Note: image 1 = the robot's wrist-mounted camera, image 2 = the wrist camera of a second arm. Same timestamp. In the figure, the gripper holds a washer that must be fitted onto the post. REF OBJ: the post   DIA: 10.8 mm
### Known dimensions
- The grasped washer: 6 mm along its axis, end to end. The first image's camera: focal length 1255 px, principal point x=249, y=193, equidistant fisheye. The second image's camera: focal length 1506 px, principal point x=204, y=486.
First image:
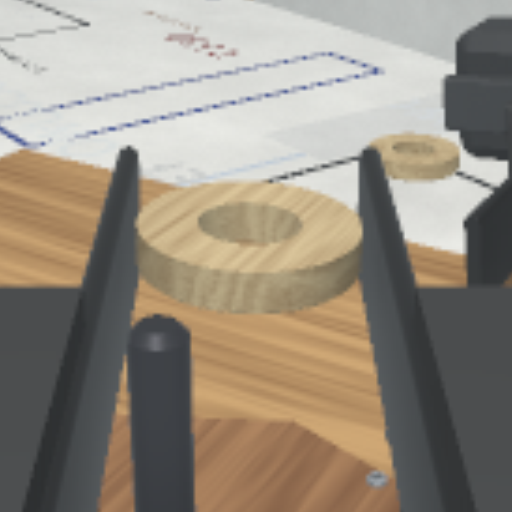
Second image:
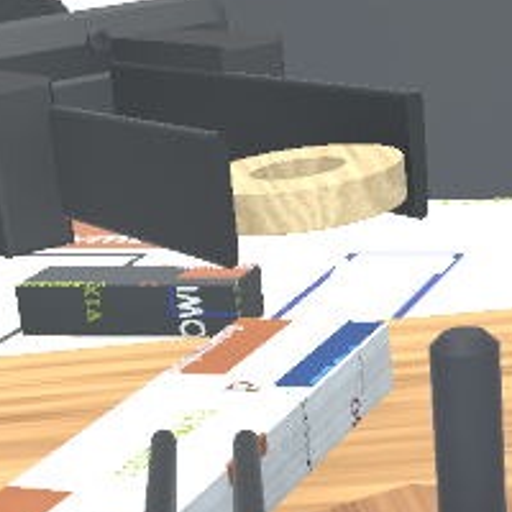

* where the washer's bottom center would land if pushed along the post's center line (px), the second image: x=313, y=331
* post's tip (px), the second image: x=463, y=332
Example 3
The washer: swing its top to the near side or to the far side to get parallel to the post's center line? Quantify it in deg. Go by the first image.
far side, 1°
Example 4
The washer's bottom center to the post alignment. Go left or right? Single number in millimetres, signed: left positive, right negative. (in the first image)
+14.0
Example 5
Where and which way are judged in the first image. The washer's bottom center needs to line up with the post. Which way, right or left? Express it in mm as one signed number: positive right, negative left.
-14.0
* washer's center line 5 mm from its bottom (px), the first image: x=249, y=231
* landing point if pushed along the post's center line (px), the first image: x=248, y=382
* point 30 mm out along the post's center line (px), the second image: x=454, y=134
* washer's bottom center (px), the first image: x=248, y=263
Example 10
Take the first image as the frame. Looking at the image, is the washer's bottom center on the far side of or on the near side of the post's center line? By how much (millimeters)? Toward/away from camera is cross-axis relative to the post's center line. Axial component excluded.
near side, 19.6 mm
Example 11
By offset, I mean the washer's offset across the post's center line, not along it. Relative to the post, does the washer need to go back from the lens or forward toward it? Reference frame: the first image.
Back from the lens, 19.6 mm.
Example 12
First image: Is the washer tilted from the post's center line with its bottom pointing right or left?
left
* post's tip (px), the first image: x=157, y=324
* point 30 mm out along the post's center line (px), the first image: x=152, y=151
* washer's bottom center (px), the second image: x=302, y=208
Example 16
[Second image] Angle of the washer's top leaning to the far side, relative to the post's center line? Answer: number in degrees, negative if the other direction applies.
0
